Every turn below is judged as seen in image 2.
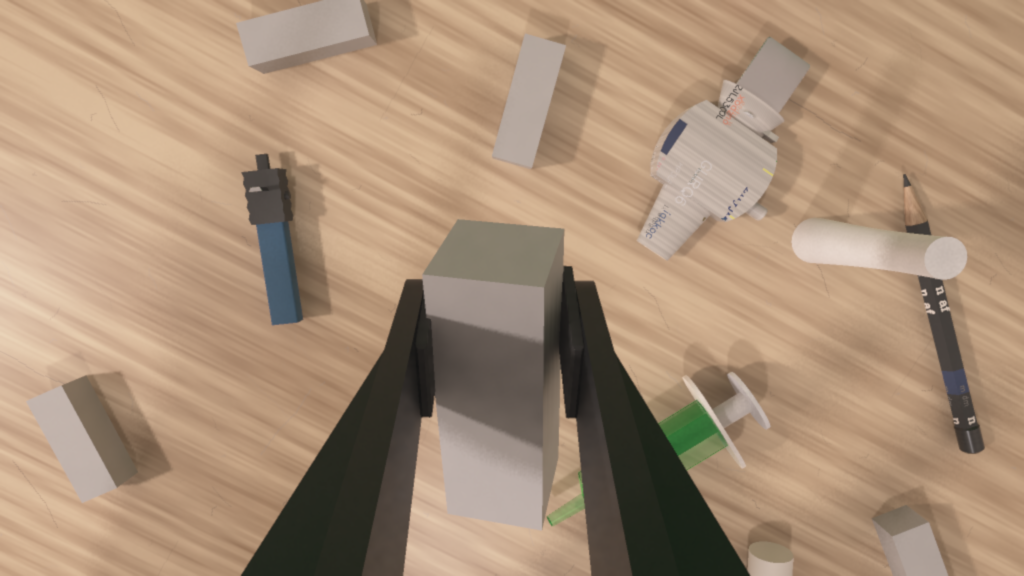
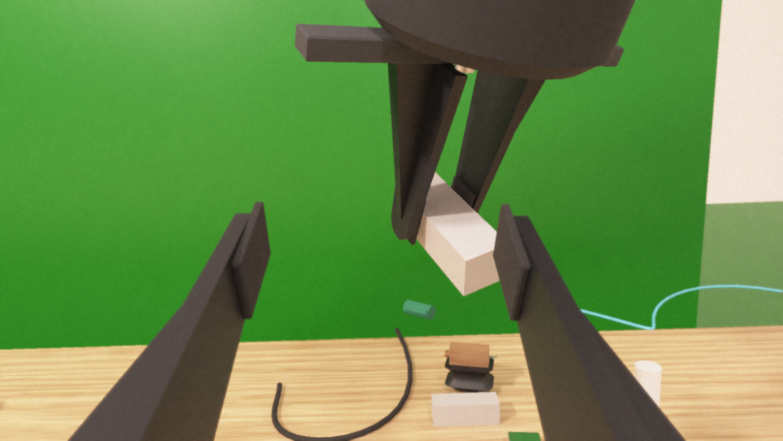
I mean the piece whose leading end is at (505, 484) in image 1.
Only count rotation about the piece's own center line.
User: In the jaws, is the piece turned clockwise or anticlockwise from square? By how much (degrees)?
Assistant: Anticlockwise, 13.4 degrees
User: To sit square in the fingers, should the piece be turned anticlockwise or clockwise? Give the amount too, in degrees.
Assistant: Clockwise, 13.4 degrees
